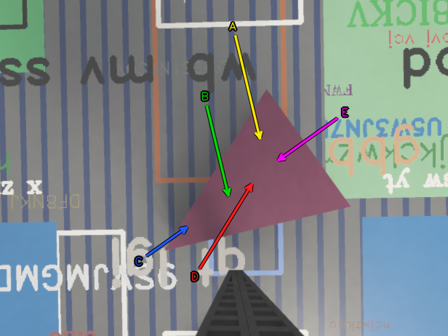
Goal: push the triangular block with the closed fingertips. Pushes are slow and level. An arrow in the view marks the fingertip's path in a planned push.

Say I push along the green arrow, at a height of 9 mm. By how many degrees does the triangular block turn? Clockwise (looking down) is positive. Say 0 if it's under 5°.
-23
